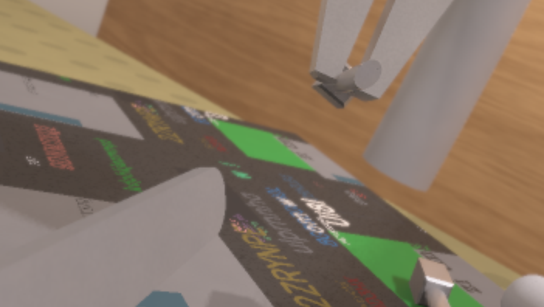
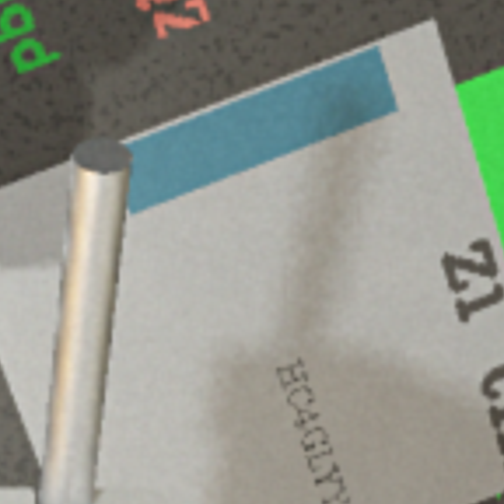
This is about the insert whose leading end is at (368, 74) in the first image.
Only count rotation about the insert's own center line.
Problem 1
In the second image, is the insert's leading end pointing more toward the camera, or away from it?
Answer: Toward
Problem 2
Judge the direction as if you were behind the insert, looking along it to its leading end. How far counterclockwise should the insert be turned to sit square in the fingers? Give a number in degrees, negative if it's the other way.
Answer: -17
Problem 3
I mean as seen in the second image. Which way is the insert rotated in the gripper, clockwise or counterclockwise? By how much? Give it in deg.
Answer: Clockwise, 17°
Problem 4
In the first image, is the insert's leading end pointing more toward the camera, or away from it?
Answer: Toward
